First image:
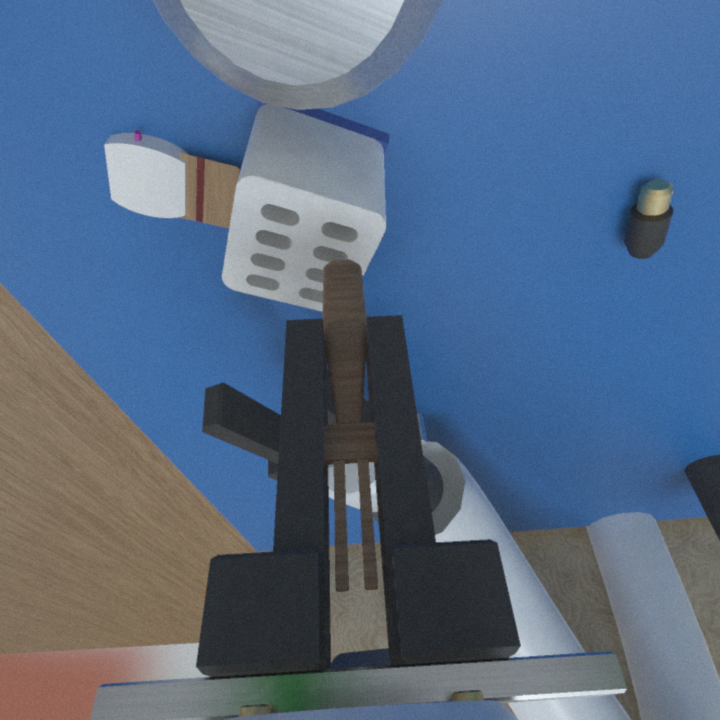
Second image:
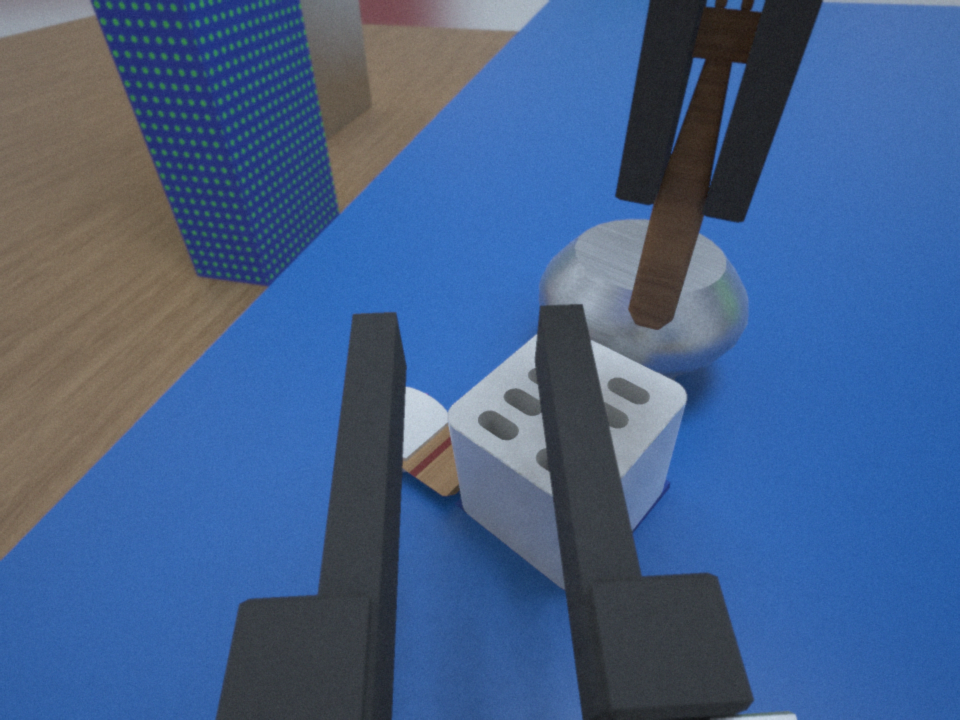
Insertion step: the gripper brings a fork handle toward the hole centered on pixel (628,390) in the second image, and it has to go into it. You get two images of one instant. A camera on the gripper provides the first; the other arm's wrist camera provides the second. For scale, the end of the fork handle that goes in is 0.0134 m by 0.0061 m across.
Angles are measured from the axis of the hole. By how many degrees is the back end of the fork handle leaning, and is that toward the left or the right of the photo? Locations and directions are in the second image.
5°, toward the right.
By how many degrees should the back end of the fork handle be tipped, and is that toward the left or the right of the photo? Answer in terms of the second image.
5°, toward the left.
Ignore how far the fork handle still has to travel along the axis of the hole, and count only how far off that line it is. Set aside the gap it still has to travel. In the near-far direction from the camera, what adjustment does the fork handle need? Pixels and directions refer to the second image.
Move it nearer the camera.
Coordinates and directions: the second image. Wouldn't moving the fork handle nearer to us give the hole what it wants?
Yes
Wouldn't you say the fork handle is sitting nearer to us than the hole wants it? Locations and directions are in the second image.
No
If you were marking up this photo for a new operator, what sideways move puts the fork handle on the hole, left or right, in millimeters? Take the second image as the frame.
Left, 2.5 mm
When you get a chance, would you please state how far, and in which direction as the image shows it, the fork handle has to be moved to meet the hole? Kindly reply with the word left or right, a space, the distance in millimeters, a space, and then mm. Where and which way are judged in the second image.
left 2.5 mm
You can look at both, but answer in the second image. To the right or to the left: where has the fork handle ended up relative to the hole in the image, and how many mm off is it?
To the right, 2.5 mm
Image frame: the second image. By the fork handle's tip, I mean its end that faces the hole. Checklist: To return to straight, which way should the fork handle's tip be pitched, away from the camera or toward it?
The tip should be pitched 10° away from the camera.
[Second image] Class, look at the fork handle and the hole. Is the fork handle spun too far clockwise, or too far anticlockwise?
anticlockwise
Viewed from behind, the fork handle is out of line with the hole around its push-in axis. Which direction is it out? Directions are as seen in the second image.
Counterclockwise
